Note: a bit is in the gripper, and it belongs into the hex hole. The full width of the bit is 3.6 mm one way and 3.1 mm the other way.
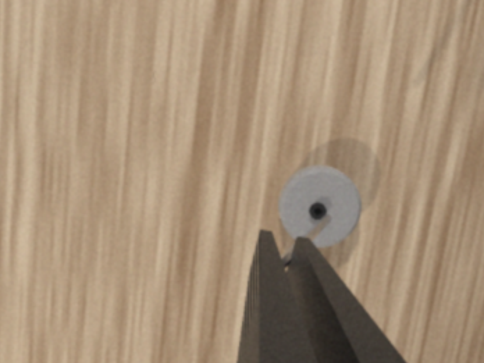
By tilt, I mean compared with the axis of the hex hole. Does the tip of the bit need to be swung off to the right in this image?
No.
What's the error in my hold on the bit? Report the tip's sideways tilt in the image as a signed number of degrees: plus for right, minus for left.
21°
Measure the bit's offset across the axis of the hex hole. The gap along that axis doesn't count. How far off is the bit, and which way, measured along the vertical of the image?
3.1 mm toward the top
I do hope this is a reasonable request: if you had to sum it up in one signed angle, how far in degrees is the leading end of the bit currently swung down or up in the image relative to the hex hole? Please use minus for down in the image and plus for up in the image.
-4°
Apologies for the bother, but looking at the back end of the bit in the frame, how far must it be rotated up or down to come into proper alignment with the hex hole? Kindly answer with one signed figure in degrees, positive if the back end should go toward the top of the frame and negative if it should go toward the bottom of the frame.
-4°
